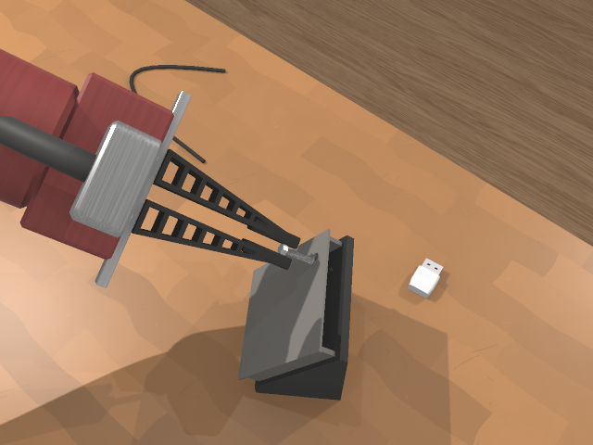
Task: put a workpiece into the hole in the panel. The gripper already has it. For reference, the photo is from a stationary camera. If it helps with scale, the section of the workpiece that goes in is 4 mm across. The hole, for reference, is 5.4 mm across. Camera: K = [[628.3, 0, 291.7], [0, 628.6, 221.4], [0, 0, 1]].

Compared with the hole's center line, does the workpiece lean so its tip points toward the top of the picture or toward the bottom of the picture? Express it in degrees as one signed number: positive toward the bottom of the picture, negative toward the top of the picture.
-1.6
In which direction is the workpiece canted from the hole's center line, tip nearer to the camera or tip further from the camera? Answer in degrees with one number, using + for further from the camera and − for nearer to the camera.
-1.4
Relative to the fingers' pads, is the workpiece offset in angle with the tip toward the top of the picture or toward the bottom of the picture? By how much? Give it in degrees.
up, 1.5°
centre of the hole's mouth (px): [315, 256]
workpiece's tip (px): [312, 261]
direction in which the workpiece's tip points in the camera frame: [0.82, 0.36, 0.46]
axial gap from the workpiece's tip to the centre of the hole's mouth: 1 mm
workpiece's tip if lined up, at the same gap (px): [313, 256]
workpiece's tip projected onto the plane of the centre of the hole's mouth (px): [313, 262]
